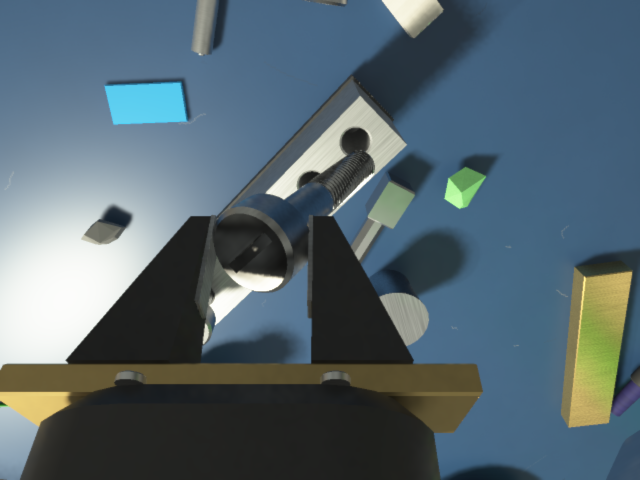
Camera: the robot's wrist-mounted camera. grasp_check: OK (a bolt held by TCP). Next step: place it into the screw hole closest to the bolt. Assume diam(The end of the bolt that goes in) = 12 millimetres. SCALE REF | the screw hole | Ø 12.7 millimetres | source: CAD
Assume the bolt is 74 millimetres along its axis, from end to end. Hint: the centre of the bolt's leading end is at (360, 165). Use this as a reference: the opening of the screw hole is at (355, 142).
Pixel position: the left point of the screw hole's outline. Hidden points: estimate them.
(341, 142)

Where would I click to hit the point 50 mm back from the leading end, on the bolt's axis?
(296, 215)

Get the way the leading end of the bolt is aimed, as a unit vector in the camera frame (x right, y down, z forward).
[0.42, -0.41, 0.81]

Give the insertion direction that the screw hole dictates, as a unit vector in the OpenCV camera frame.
[0.00, -0.44, 0.90]

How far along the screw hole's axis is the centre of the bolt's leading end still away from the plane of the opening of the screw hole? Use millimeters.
Can't tell exactly from nearly end-on: roughly 31 to 53 mm. A look from the side would settle it.

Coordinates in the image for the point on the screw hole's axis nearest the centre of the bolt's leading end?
(362, 167)

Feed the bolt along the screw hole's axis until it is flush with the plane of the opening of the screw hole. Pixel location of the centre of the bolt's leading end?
(353, 140)

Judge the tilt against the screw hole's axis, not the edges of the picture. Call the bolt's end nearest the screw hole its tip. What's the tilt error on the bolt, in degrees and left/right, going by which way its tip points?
25° right

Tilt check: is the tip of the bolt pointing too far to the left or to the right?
right
